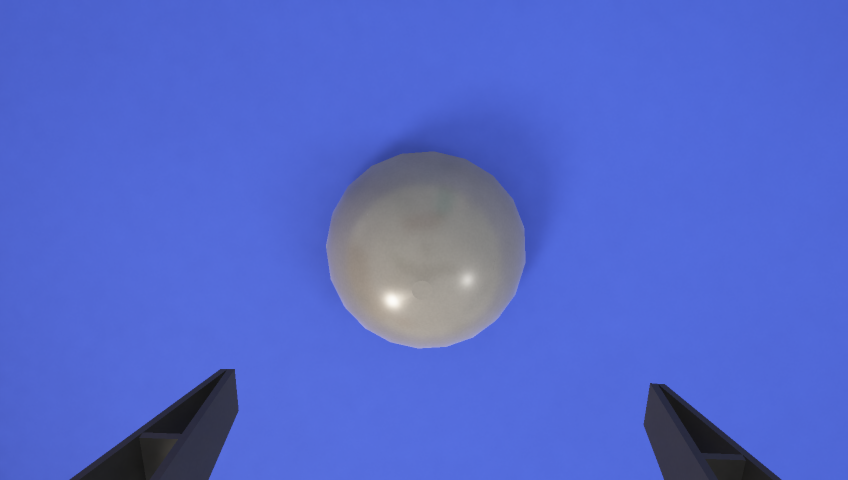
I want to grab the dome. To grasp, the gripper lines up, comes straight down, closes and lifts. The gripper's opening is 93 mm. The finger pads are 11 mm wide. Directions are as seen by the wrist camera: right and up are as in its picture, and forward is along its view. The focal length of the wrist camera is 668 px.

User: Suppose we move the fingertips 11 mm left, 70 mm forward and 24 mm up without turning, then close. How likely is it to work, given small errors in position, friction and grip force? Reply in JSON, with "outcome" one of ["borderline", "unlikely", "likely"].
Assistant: {"outcome": "unlikely"}

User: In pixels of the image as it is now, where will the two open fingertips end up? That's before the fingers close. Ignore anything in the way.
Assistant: (261, 269) and (541, 277)

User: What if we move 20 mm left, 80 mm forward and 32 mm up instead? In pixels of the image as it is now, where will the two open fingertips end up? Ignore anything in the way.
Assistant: (243, 246) and (510, 253)

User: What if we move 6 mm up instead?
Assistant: (236, 364) and (646, 377)

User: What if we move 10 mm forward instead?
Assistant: (248, 378) and (632, 392)
